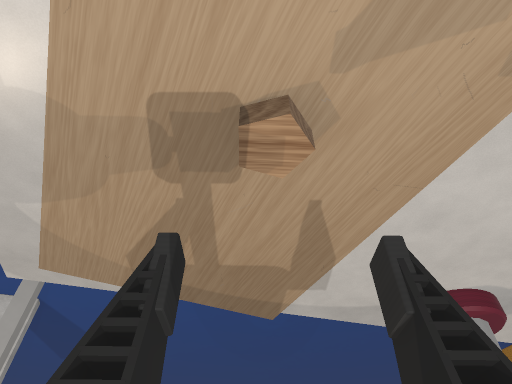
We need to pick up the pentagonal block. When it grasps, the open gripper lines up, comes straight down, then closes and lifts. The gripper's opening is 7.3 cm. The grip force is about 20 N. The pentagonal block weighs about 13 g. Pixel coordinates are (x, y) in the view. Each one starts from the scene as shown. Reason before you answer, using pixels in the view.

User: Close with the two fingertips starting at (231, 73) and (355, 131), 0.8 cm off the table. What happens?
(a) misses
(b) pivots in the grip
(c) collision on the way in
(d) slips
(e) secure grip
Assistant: Way in: clear.
The fingers overlap it by 1.0 cm from their tips.
They meet a corner or a slope.
That's too steep for friction to hold.
Answer: d

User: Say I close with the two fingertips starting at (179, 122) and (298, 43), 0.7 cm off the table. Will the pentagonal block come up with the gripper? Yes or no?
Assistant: Way in: clear.
Between the pads: nothing. They close 0.6 cm to the side of it.
Answer: No

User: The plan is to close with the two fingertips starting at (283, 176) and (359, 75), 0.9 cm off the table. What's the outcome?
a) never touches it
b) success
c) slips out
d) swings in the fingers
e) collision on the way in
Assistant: Way in: clear.
The fingers overlap it by 1.0 cm from their tips.
Width at the pads: 2.8 cm
Once gripped, the pads press on it about 20° from head-on.
Weight: about 13 g
Center of mass: (272, 138), 1.6 cm horizontally from the middle of where it's gripped
The pads can hold that.
Answer: b

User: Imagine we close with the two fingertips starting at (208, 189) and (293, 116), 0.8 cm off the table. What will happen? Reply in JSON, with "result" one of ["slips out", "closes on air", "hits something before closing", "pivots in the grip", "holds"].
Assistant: Way in: a finger hits the pentagonal block at (283, 116).
Answer: {"result": "hits something before closing"}

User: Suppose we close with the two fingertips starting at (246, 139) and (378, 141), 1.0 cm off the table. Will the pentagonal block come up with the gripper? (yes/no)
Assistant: Way in: a finger hits the pentagonal block at (244, 160).
Answer: no
